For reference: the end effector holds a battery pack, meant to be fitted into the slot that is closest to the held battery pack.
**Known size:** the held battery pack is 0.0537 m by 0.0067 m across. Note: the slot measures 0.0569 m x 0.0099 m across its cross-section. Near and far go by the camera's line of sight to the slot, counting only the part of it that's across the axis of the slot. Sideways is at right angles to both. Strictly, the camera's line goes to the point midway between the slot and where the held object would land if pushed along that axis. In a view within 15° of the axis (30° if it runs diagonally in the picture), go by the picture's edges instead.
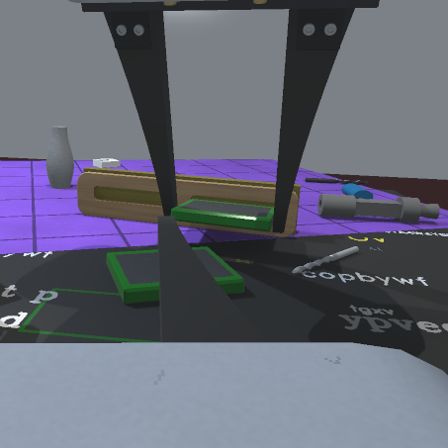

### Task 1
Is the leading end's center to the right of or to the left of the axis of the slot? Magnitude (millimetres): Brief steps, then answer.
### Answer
Leading end at (233, 208), slot at (235, 206)
Gap along the axis ≈ 1.2 mm
Pushed straight in, it lands at (233, 207)
Its miss has a component of 1.1 px to the left
Scale that way ≈ 1.62 px/mm
Offset = 1.1 / 1.62 = 0.7 mm
Final answer: left, 0.7 mm

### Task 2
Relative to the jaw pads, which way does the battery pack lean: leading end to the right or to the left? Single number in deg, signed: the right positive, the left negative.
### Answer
2

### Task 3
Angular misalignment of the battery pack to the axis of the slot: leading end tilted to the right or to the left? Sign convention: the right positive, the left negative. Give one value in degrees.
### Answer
4

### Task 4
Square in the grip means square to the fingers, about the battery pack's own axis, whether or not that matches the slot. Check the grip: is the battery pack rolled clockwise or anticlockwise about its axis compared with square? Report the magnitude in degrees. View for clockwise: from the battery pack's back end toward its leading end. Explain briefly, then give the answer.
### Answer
Across its leading end, its midline runs from (192, 203) to (275, 212)
Square in the fingers, that would run from (192, 204) to (275, 212)
So it's rolled about 0°
Final answer: 0°

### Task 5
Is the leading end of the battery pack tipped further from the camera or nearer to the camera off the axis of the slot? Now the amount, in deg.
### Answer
further, 4°

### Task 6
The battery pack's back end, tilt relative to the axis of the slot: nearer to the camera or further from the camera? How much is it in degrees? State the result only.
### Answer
nearer, 4°

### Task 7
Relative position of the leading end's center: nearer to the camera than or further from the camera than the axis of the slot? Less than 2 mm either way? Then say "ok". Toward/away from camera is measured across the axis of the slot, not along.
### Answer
ok

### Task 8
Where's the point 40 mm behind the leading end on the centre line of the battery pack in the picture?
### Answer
(221, 218)

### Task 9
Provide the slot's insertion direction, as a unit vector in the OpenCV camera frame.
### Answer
[0.28, -0.21, 0.94]

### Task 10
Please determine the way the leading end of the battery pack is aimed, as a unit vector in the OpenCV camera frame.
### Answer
[0.31, -0.12, 0.94]

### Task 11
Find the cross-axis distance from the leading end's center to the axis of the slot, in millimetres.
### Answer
1.4 mm
